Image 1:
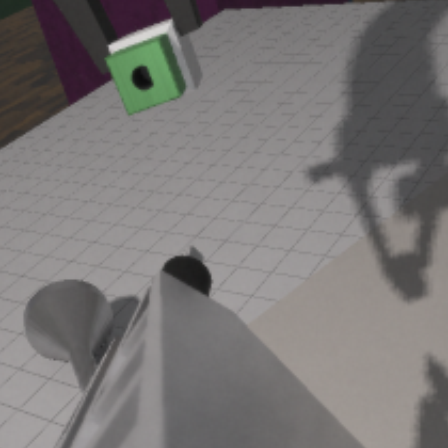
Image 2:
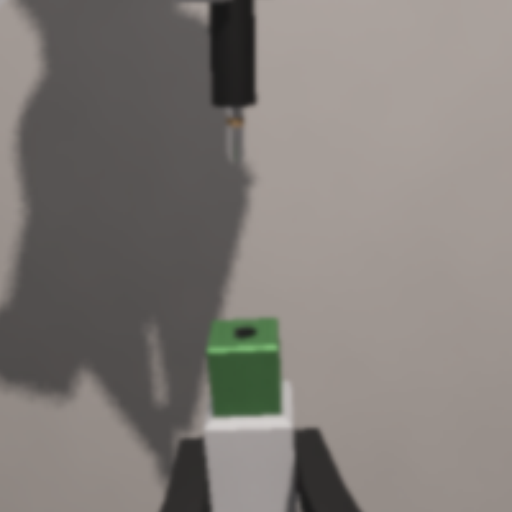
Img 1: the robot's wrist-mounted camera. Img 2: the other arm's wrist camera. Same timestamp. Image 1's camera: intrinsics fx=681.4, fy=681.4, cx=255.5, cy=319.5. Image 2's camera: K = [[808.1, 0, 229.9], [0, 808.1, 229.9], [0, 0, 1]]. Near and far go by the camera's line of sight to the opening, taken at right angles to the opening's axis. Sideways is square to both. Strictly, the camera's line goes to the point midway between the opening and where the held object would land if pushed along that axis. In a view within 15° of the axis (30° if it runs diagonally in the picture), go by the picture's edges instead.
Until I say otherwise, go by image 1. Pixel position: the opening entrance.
(143, 78)
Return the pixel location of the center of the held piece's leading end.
(195, 252)
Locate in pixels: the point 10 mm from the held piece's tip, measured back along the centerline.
(188, 274)
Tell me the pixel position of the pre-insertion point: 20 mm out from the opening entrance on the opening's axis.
(126, 95)
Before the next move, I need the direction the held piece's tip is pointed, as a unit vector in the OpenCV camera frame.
[0.05, -0.48, 0.88]
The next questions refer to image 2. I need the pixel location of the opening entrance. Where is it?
(243, 332)
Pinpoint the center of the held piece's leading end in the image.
(235, 163)
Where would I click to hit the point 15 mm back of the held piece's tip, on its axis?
(233, 87)
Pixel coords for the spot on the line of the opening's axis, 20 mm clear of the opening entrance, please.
(234, 220)
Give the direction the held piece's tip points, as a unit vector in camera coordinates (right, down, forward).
[0.03, 0.95, 0.32]
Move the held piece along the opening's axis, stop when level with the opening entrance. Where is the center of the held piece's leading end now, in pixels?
(243, 267)
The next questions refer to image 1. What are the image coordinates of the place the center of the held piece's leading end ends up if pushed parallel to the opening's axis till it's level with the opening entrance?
(202, 214)
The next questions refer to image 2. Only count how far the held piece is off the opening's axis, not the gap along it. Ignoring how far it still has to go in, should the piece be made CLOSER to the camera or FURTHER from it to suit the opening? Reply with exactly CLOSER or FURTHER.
CLOSER
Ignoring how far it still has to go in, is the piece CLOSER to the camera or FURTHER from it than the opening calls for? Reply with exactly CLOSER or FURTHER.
FURTHER
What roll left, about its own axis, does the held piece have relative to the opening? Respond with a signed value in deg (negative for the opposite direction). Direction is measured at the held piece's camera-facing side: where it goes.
-26.6
